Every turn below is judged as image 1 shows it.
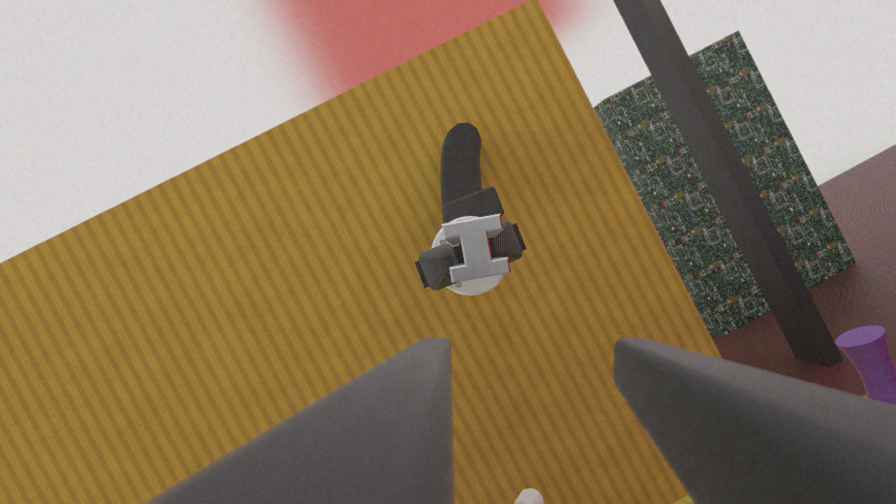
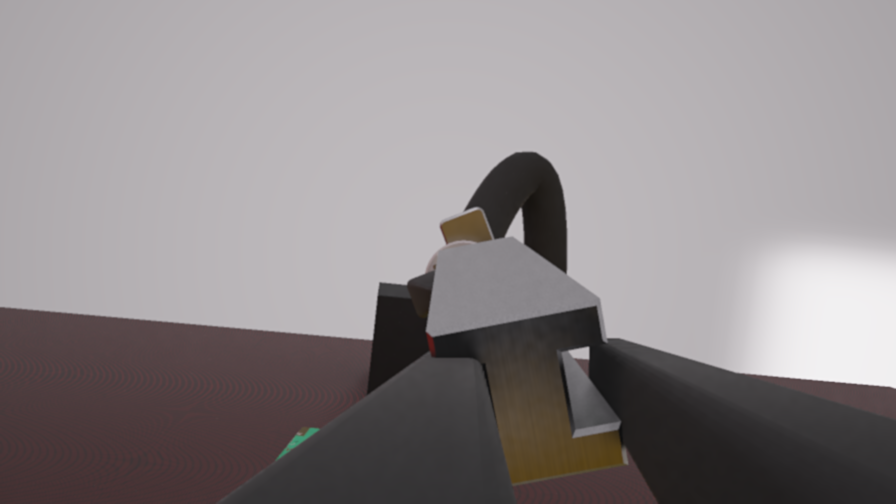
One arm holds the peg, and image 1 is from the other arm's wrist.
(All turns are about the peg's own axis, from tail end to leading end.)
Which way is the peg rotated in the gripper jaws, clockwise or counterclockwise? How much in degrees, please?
clockwise, 11 deg
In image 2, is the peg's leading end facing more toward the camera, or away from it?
away
